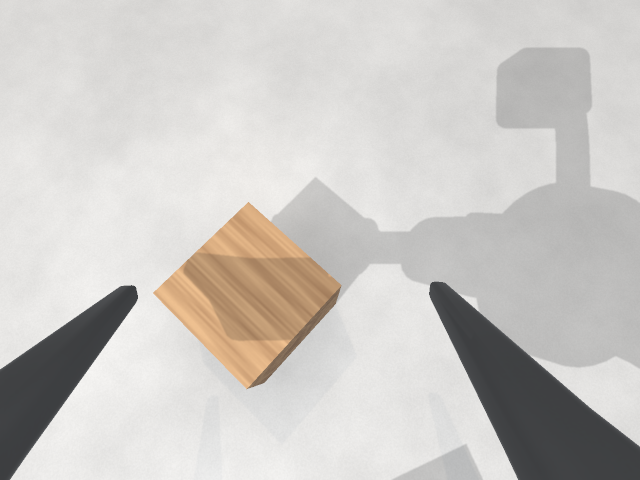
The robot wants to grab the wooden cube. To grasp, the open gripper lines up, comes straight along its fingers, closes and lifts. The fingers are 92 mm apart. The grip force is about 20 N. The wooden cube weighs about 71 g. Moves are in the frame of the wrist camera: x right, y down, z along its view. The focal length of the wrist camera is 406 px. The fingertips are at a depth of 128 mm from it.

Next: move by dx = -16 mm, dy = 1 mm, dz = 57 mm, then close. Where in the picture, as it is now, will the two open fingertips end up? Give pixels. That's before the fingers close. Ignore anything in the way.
[158, 278] and [360, 275]

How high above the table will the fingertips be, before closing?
16 mm

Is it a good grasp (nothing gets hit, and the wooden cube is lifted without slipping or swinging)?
Yes.

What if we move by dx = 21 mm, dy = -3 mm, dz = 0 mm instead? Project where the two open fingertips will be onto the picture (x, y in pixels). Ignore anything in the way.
[204, 281] and [496, 278]

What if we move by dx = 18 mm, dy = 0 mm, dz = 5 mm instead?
[198, 290] and [479, 287]

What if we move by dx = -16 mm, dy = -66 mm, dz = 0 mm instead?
[87, 81] and [380, 79]

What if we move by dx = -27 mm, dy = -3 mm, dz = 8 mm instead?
[68, 280] and [343, 277]

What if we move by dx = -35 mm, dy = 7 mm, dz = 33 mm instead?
[86, 300] and [319, 297]

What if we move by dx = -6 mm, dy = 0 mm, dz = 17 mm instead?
[142, 286] and [401, 283]

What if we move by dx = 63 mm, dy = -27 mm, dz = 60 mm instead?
[331, 217] and [529, 215]

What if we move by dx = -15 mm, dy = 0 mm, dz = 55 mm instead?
[158, 276] and [363, 274]
